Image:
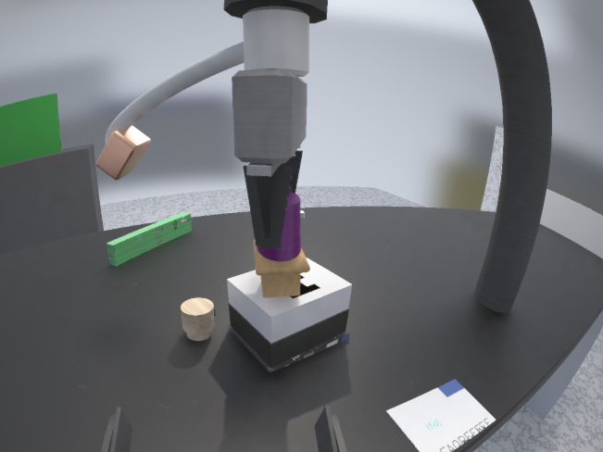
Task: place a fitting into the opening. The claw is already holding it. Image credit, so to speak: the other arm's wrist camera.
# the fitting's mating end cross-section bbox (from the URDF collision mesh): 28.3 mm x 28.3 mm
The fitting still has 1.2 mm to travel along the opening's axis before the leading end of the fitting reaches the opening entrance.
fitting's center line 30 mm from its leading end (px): (278, 252)
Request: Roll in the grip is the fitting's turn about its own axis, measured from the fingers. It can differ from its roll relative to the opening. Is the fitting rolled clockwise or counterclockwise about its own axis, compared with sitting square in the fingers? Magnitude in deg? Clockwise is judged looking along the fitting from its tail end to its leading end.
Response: counterclockwise, 15°
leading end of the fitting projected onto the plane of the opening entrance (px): (279, 289)
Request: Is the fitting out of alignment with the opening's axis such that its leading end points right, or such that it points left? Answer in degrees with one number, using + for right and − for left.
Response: 2
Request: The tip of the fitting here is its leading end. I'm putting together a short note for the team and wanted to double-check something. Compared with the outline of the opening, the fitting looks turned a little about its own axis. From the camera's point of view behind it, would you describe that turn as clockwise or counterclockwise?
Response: Clockwise
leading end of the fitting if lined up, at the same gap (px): (296, 284)
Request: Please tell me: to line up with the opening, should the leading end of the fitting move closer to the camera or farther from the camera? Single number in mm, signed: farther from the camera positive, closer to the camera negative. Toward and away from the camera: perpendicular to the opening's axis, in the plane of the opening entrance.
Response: 7
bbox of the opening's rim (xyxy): [272, 274, 320, 297]
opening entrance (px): (296, 285)
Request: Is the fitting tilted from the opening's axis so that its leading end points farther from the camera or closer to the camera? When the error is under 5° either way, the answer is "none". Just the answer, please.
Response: none
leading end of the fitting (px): (279, 288)
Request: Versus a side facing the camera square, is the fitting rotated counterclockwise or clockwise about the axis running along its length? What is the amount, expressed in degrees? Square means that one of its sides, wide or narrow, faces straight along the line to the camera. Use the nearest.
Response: counterclockwise, 5°
